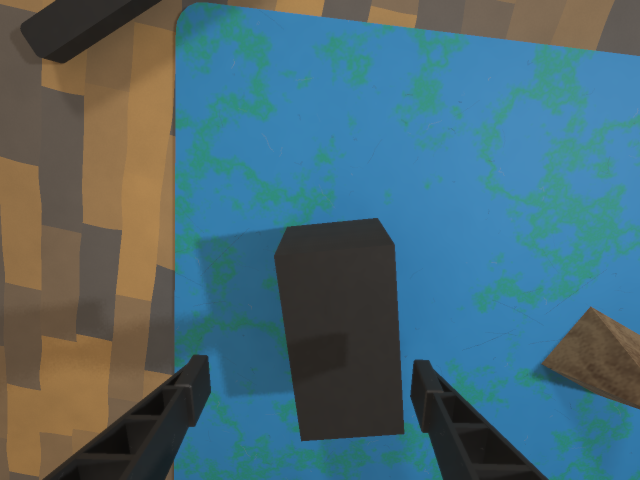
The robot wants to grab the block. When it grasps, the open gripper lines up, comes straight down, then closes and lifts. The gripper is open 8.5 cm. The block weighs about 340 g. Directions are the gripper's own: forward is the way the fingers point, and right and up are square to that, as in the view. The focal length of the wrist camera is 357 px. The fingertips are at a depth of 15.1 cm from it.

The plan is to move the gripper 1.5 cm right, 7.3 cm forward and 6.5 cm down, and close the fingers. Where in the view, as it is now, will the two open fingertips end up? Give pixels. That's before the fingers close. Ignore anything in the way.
(273, 388) and (400, 391)

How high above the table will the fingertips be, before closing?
1.9 cm

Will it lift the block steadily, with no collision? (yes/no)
yes

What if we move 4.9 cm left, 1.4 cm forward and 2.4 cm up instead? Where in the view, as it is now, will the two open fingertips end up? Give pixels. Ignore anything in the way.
(105, 304) and (296, 308)

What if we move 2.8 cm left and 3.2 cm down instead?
(153, 434) and (342, 439)
